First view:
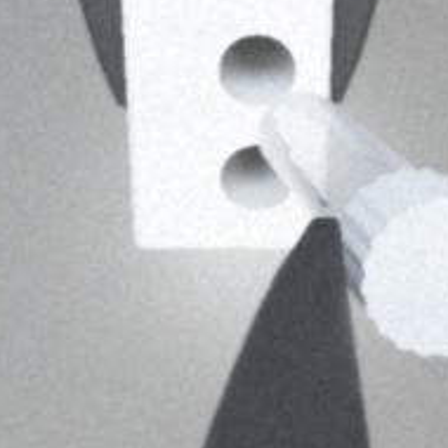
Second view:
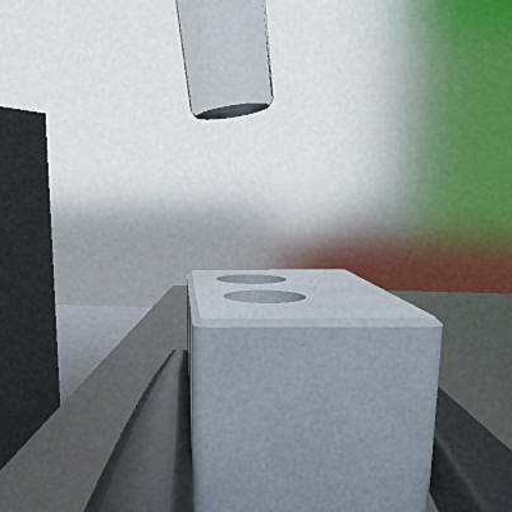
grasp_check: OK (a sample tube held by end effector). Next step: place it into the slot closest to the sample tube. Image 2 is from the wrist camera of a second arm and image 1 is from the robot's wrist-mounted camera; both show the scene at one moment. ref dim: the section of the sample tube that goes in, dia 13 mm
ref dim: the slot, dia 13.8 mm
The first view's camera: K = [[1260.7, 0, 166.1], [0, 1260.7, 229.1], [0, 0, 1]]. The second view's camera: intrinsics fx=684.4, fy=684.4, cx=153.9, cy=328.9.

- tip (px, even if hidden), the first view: x=299, y=131
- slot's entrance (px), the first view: x=257, y=70
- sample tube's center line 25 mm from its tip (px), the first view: x=335, y=168
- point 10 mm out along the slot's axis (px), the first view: x=257, y=94
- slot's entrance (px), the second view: x=264, y=296
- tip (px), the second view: x=232, y=111
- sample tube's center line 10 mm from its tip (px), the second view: x=224, y=43
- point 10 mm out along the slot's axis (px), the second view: x=265, y=236
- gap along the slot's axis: 3.0 cm
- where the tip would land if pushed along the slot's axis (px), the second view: x=229, y=299
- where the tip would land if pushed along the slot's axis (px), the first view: x=292, y=56

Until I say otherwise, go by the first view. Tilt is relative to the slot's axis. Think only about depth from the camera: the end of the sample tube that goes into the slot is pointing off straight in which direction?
Away from the camera

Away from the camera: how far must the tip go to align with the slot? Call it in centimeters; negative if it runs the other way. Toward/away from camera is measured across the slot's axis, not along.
0.2

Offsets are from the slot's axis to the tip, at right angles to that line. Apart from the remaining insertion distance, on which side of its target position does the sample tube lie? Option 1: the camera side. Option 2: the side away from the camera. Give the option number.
1

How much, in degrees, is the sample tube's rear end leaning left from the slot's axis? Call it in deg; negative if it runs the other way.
-9

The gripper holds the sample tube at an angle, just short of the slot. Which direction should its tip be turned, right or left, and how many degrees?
Right, 9 degrees

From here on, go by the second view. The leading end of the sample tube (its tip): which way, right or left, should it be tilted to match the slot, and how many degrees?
Left, 7°

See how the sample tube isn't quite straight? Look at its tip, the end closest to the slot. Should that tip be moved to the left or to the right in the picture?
Left
